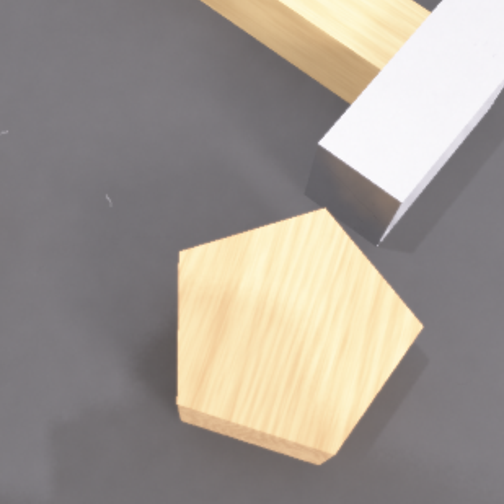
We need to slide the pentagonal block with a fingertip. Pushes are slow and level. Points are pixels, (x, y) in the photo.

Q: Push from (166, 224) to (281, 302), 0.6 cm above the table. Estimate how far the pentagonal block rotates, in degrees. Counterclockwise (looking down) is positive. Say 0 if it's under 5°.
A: -12
